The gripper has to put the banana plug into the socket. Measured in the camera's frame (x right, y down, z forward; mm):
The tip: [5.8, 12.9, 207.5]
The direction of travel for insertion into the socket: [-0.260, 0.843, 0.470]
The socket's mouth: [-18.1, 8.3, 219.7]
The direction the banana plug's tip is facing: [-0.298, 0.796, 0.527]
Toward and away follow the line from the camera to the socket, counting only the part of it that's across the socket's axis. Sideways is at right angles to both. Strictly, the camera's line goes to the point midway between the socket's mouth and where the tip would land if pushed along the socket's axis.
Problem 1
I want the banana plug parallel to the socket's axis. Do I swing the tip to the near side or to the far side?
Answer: near side

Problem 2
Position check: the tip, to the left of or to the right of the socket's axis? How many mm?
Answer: 24 mm right

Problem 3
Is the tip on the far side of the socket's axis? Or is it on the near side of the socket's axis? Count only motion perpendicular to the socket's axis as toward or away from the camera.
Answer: near side

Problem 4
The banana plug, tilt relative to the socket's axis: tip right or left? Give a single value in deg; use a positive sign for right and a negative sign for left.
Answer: -3
